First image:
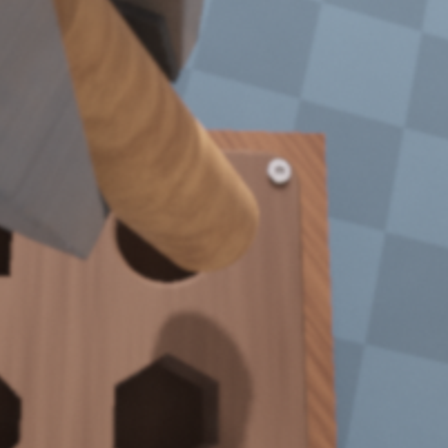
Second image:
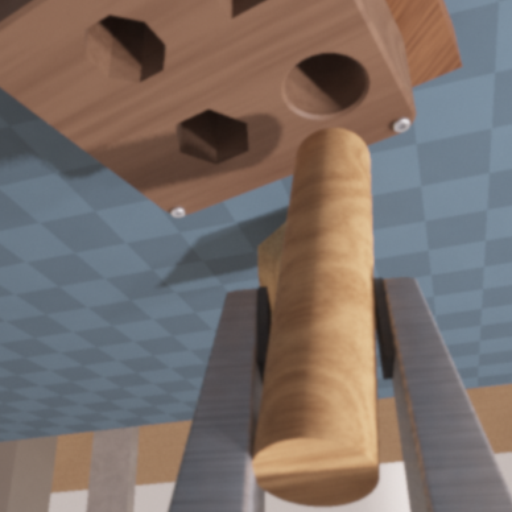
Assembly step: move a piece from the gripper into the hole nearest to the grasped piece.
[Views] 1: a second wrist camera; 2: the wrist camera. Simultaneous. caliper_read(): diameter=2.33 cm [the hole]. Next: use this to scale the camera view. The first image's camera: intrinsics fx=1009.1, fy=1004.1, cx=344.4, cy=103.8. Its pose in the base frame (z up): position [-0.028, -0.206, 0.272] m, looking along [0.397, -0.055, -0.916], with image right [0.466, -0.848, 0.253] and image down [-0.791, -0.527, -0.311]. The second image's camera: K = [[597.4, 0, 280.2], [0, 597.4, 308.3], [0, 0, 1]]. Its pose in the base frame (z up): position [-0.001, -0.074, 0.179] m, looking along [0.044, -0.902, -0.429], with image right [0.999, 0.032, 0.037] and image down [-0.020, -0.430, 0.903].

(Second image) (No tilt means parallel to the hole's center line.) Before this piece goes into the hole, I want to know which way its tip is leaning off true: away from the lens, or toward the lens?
Away from the lens
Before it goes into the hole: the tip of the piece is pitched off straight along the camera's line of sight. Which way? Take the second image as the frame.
Away from the lens
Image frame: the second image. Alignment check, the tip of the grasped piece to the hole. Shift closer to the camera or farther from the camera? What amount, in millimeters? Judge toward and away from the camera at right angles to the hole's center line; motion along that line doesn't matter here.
closer, 6.4 mm
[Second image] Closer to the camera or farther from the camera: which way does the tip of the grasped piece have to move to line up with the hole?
closer
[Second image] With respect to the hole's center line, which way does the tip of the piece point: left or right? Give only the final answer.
right
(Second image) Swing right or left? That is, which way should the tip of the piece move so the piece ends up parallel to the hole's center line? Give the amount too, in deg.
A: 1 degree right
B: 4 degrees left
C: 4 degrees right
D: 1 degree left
B
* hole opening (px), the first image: [168, 230]
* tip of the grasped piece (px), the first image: [208, 221]
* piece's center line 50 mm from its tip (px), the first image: [129, 140]
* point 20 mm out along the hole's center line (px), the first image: [178, 211]
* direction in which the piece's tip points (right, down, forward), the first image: [0.12, 0.36, 0.92]
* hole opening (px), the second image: [325, 88]
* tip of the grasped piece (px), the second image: [332, 162]
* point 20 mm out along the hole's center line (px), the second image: [330, 143]
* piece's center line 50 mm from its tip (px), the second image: [325, 280]
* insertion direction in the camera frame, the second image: [-0.04, -0.90, 0.43]
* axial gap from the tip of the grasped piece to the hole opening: 21.2 mm
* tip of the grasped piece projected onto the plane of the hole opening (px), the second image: [327, 104]
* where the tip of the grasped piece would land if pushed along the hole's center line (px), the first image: [195, 241]
